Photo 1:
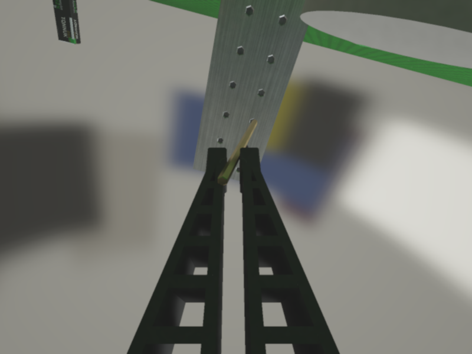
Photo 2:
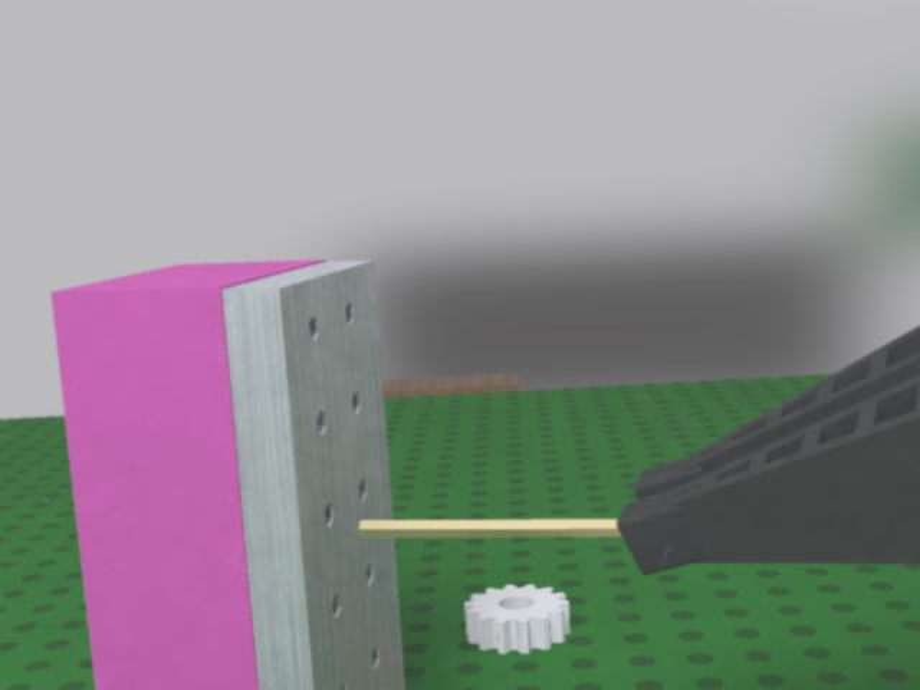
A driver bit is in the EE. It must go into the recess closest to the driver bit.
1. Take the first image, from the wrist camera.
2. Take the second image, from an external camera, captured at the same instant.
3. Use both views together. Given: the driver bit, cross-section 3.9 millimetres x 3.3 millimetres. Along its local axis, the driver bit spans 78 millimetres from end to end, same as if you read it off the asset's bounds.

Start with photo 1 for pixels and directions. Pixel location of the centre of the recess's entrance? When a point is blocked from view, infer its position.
x=252, y=122
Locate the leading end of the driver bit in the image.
x=254, y=122
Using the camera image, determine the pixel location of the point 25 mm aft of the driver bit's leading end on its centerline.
x=248, y=133
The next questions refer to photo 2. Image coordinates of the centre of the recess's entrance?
x=329, y=515
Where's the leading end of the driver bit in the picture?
x=360, y=528
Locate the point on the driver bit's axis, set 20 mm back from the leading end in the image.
x=458, y=528
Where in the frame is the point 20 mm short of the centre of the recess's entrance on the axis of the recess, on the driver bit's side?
x=422, y=518
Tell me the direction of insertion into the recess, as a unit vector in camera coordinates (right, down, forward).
[-0.95, 0.01, 0.30]
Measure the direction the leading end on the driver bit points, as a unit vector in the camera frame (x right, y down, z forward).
[-0.98, 0.03, 0.18]
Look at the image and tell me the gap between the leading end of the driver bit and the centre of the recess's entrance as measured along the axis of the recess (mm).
7.0
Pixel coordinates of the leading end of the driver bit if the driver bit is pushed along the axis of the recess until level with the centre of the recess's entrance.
x=328, y=527
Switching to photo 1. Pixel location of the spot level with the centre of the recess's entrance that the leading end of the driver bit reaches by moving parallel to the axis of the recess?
x=254, y=118
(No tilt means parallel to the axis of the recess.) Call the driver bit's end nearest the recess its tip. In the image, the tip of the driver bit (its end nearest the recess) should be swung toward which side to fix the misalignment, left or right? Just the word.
left
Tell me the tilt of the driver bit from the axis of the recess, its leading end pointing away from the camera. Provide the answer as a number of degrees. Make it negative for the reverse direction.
2
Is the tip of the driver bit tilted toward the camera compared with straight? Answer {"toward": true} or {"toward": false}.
{"toward": false}
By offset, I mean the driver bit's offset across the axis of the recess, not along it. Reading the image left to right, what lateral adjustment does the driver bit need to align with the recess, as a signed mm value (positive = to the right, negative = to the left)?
-1.3 mm
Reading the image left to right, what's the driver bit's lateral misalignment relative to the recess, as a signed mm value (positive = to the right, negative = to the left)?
+1.3 mm
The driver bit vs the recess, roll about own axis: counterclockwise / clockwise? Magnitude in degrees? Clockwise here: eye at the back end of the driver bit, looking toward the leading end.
Can't tell exactly from this view: probably between 9° clockwise and 20° counterclockwise. I'd look again from closer, or from another side.
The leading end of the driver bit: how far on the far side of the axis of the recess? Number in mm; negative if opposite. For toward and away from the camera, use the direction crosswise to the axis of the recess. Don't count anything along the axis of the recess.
-2.2
